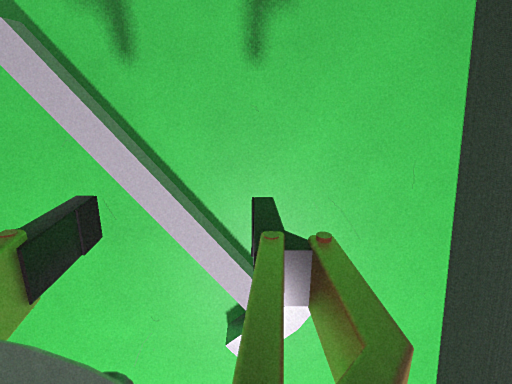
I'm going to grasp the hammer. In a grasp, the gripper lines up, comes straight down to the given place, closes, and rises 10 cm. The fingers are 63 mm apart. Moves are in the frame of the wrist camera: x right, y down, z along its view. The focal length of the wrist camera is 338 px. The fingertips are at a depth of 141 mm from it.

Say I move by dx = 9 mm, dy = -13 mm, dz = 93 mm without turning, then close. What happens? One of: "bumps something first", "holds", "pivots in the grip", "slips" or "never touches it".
bumps something first
